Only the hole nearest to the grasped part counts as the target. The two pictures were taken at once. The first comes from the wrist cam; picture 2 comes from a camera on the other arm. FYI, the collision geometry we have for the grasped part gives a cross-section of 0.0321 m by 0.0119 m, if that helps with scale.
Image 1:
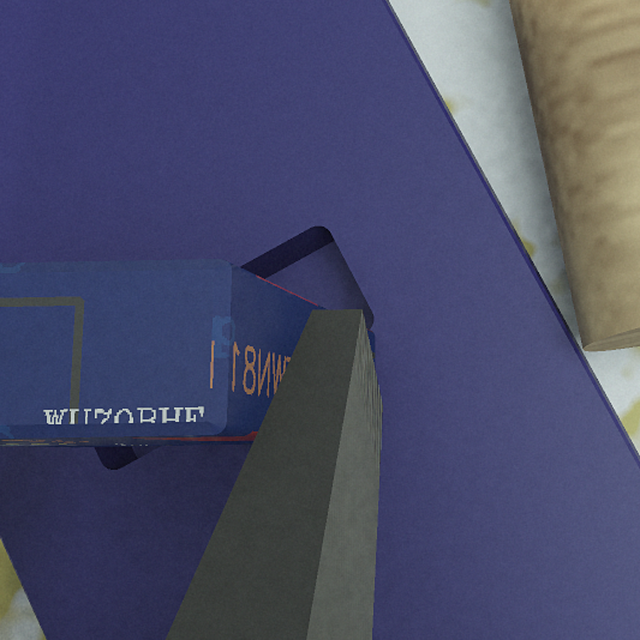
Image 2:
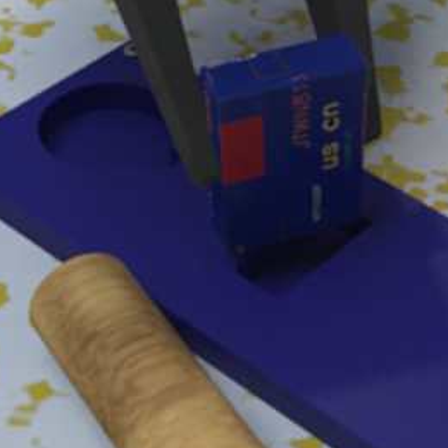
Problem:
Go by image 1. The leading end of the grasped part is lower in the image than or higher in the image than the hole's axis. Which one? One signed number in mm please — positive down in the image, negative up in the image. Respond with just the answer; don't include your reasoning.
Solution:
4
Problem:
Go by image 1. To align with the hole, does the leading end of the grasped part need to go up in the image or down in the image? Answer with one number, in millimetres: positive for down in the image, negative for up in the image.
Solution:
-4
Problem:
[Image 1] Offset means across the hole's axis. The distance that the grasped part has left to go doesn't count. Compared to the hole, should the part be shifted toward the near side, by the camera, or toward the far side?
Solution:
Toward the far side, 3 mm.
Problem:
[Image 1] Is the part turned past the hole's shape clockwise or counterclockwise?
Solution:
clockwise
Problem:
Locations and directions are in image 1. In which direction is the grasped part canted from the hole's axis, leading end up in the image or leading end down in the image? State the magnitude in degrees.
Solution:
1 degree down
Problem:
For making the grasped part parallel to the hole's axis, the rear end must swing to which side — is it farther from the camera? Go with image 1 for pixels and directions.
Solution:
yes
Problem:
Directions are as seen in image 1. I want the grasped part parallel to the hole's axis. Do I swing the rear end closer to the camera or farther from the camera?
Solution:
farther
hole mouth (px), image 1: (217, 346)
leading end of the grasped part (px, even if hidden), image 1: (225, 388)
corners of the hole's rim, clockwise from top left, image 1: (56, 367), (324, 220), (379, 325), (107, 475)
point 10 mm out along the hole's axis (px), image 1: (176, 338)
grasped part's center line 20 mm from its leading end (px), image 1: (142, 374)
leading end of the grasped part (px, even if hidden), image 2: (286, 222)
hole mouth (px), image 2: (305, 245)
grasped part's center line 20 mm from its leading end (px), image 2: (285, 154)
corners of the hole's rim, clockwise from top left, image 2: (232, 270), (329, 195), (374, 222), (278, 299)
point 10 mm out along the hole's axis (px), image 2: (306, 212)
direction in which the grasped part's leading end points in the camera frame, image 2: [-0.02, 0.63, 0.78]
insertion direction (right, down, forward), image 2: [-0.05, 0.65, 0.76]
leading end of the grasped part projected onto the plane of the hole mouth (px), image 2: (286, 234)
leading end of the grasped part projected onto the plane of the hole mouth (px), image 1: (239, 390)
